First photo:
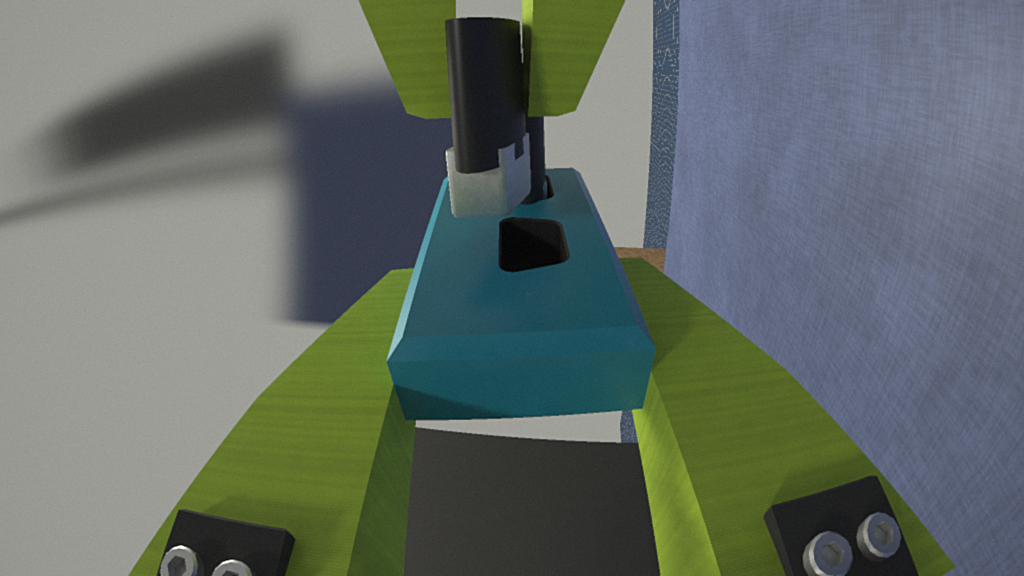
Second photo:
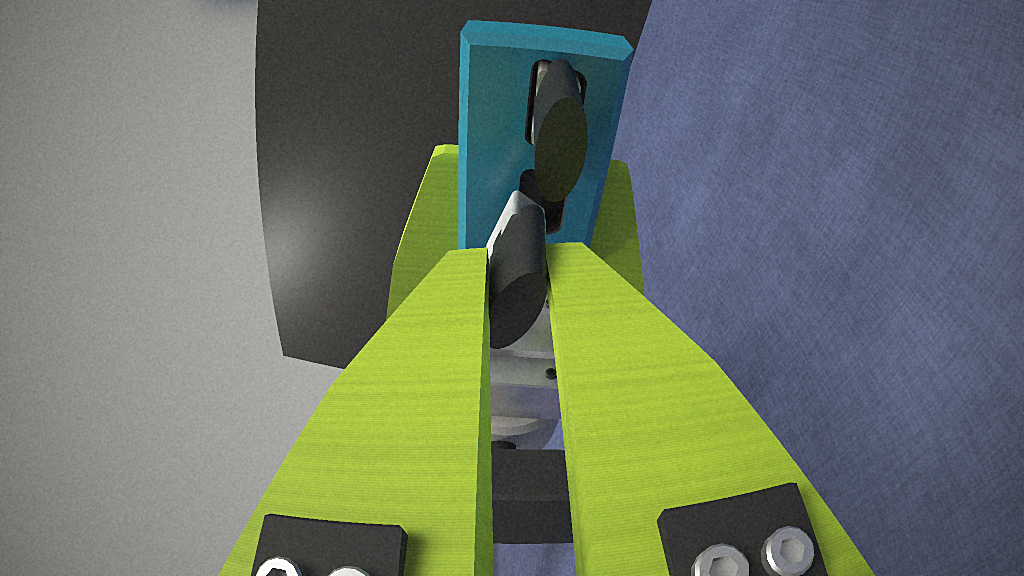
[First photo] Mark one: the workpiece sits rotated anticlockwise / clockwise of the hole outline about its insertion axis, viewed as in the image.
clockwise

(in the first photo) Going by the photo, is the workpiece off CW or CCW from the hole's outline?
It's off 19° CW.

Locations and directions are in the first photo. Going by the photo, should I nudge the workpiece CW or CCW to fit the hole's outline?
Nudge it 19° CCW.

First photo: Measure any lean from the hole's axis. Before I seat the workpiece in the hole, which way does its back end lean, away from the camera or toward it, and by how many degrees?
Away from the camera, by 4 degrees.

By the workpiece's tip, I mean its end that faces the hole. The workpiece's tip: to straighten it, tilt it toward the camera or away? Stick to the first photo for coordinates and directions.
Away, by 4°.

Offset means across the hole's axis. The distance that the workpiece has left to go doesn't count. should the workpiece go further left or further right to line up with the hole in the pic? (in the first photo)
further right

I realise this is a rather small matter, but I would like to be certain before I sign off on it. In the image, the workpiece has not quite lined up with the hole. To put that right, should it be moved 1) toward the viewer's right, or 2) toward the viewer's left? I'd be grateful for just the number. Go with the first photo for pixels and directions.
1

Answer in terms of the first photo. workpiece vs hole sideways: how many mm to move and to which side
6 mm, right
